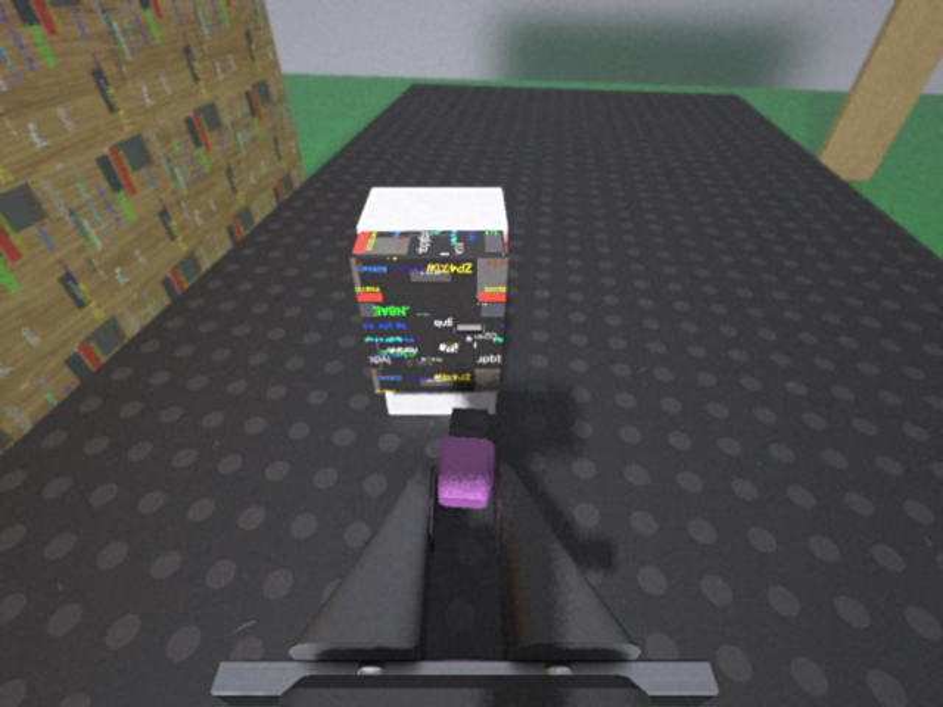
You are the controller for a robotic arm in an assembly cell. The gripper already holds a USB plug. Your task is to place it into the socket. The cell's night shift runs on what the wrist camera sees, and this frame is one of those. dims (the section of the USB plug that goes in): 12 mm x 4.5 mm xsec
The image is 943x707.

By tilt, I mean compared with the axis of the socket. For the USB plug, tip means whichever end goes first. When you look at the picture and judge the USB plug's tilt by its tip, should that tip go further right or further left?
The tip should go further left.
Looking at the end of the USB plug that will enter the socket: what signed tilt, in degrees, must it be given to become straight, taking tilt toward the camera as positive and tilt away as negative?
-6°
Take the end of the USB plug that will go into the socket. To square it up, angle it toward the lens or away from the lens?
Away from the lens
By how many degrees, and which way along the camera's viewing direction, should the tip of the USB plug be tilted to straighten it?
6° away from the camera
